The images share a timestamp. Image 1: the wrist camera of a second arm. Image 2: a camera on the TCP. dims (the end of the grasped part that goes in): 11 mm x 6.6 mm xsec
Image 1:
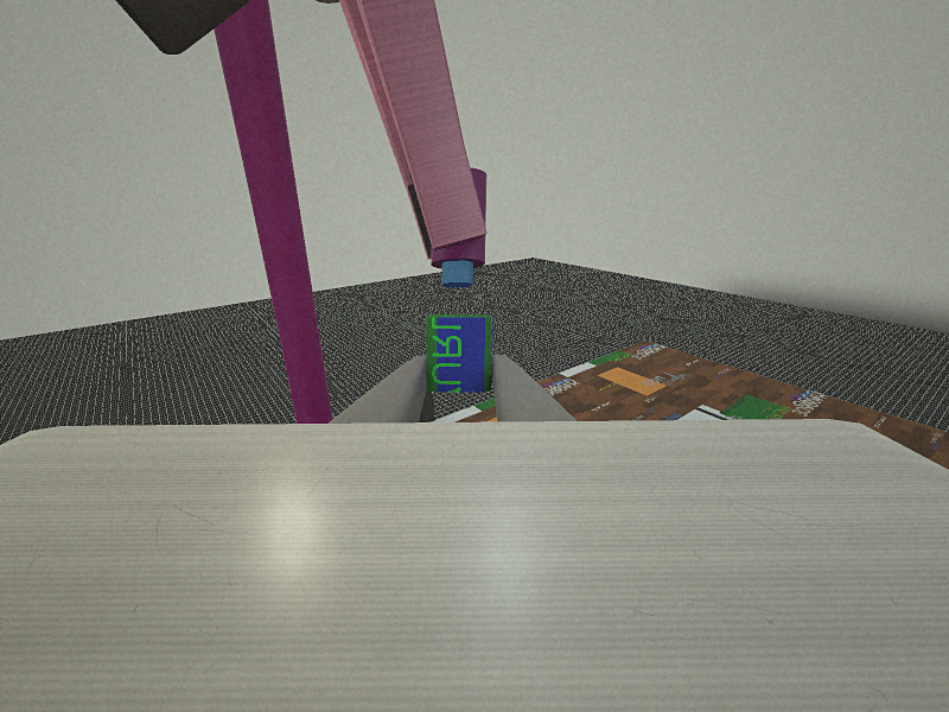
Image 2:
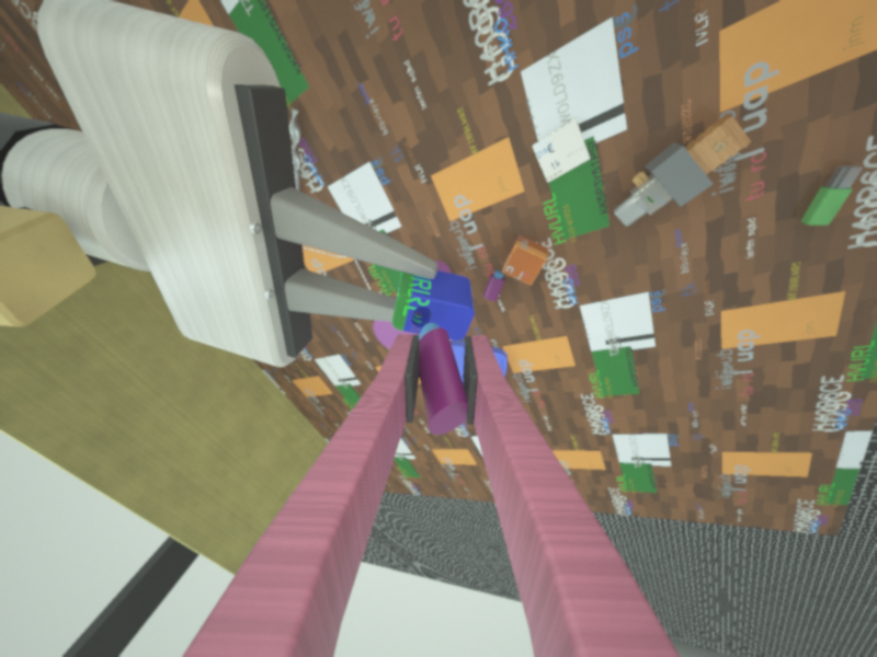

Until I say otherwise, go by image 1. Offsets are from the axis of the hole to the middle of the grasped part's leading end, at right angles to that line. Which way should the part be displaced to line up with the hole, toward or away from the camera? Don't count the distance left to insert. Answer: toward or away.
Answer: toward
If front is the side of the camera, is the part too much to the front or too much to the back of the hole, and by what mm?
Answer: Too much to the back, 3.4 mm.
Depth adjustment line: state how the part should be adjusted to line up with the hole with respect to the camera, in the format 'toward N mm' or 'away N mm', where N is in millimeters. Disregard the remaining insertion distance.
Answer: toward 3.4 mm
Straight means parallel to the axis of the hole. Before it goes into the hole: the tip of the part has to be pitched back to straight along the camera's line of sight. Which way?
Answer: Away from the lens
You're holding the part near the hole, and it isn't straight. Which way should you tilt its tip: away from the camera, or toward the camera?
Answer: away
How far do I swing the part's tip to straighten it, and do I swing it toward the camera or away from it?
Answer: 12°, away from the camera
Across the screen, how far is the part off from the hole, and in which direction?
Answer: 1.1 mm to the left
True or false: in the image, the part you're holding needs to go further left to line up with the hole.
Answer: False
